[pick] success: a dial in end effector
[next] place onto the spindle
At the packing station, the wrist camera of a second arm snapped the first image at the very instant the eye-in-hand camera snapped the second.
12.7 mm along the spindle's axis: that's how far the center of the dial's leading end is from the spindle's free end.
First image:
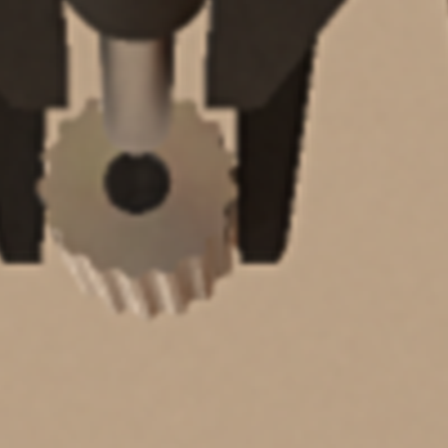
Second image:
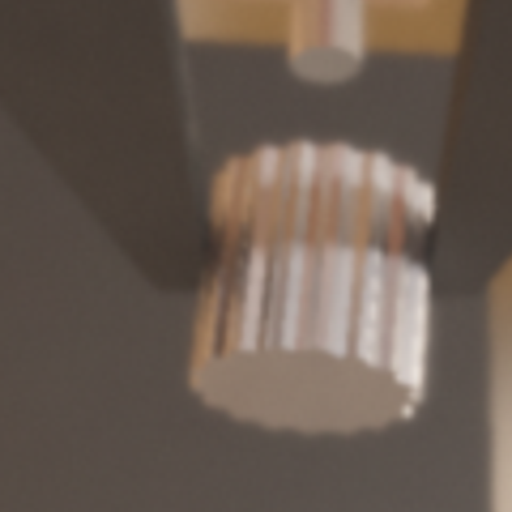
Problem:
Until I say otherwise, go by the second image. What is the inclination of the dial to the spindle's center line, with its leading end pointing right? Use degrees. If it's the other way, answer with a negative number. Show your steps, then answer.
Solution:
Leading end at (323, 196)
10 mm back along its center line: (313, 295)
If it were straight, that would be at (322, 296)
The difference has a component of 8.5 px left
At about 11.21 px/mm, that's 8.5 / 11.21 = 0.8 mm
Its tail end leans asin(0.8 / 10) = 5° that way, so its leading end points right
So: 5
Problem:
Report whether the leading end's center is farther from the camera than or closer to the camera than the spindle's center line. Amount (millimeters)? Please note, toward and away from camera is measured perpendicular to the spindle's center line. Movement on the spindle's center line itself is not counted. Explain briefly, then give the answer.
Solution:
The second image: leading end at (323, 196), spindle at (325, 64)
The first image: leading end at (137, 181), spindle at (137, 120)
Let g be the gap along the axis, d the offset away from the second image's camera, and s the offset to the right in the second image
s ≈ 0.0 mm
In the second image it looks 12.1 mm out along the axis: 0.85 g + 0.52 d = 12.1
In the first image it looks 6.0 mm out along the axis: 0.3 g + 0.95 d = 6.0
Solving: g = 12.9 mm, d = 2.3 mm
So: Farther, 2.3 mm
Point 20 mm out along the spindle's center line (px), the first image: (137, 178)
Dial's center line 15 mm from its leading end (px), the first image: (147, 219)
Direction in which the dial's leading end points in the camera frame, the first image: [-0.08, -0.31, -0.95]
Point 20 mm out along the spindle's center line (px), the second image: (323, 257)
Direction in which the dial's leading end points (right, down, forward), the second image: [0.08, -0.89, 0.45]
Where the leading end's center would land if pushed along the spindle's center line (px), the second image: (325, 77)
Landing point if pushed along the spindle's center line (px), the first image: (137, 144)
